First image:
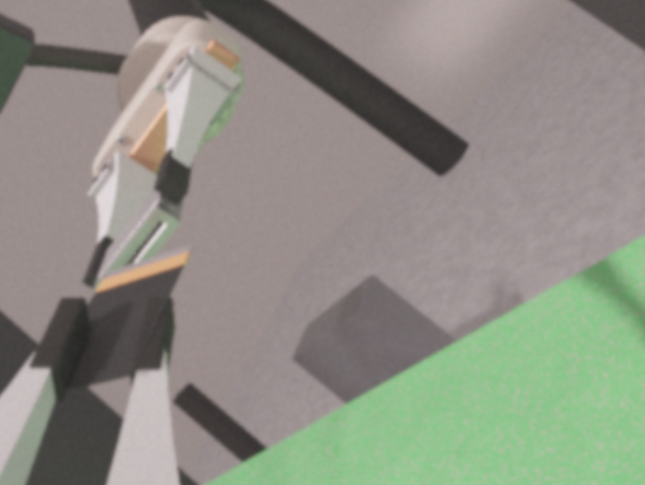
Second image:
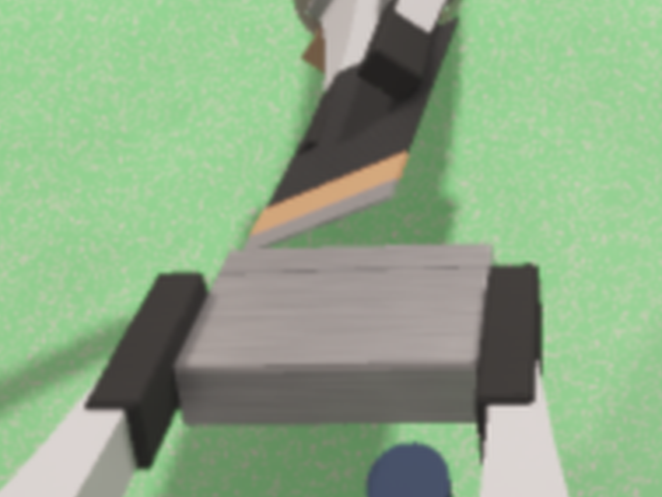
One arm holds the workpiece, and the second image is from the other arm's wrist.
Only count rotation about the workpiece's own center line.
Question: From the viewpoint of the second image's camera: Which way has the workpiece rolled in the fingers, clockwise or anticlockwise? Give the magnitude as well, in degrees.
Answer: clockwise, 24.4°
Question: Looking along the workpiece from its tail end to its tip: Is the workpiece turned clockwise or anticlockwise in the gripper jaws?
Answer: anticlockwise
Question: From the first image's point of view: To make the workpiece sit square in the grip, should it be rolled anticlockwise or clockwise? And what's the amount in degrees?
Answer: clockwise, 24.4°
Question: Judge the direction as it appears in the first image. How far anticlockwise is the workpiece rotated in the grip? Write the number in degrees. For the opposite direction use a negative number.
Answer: 24.4
